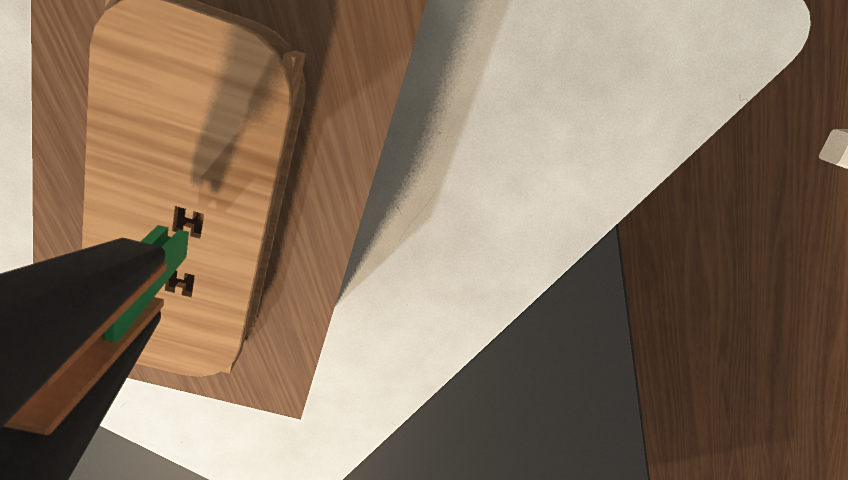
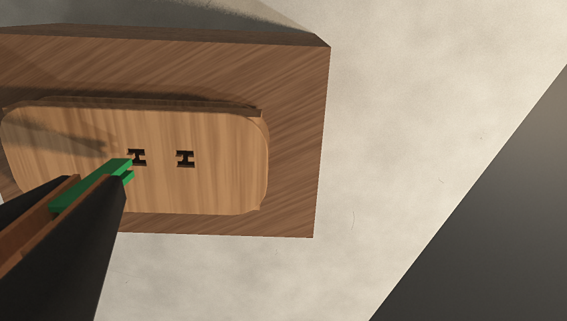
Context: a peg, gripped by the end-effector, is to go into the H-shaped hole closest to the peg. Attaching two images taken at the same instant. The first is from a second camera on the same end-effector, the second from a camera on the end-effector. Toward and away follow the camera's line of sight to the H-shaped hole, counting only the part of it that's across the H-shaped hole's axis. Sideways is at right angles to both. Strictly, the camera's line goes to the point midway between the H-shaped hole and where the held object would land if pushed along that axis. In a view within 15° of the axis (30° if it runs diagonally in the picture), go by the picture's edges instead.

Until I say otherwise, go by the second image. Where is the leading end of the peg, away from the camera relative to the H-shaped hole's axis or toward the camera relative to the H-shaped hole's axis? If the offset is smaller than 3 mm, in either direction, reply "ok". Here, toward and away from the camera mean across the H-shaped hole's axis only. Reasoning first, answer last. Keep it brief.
The second image: leading end at (124,166), H-shaped hole at (135,157)
The first image: leading end at (173,240), H-shaped hole at (187,222)
Let g be the gap along the axis, d the offset away from the second image's camera, and s the offset to the right in the second image
s ≈ -0.7 mm
In the second image it looks 5.8 mm out along the axis: 0.56 g + 0.83 d = 5.8
In the first image it looks 6.0 mm out along the axis: 0.56 g - 0.18 d + 0.81 s = 6.0
Solving: g = 11.5 mm, d = -0.8 mm
Final answer: ok

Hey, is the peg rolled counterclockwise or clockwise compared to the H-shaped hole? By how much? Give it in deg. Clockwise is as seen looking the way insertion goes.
Counterclockwise, 2 degrees

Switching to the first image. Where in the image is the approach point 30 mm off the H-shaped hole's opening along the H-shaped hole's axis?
(132,272)

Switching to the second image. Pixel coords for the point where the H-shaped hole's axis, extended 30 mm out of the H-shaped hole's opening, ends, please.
(101,192)

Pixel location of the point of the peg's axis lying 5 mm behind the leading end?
(118,171)

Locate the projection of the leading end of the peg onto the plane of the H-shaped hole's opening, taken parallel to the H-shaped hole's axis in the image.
(135,155)

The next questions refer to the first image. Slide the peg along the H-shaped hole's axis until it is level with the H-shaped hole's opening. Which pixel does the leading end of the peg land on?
(191,223)

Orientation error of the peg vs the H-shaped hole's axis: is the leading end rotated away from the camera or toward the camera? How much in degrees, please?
Away, 3 degrees

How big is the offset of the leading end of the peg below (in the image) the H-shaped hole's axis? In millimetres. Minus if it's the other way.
0.9
